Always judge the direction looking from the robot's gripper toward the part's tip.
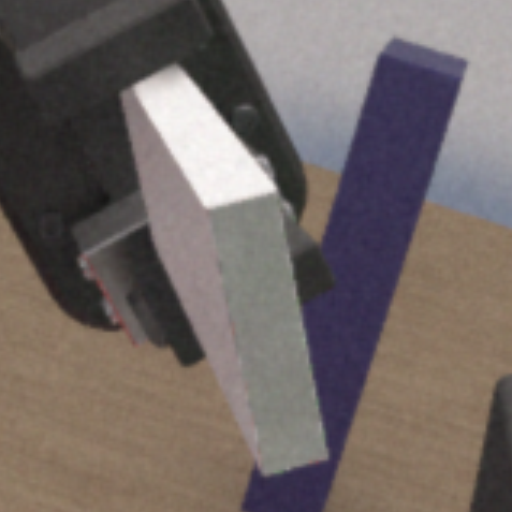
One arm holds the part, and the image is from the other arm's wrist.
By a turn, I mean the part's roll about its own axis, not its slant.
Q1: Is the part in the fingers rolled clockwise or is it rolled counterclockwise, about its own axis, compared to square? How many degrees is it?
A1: counterclockwise, 14.6°
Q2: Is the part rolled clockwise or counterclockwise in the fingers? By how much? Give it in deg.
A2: counterclockwise, 14.6°
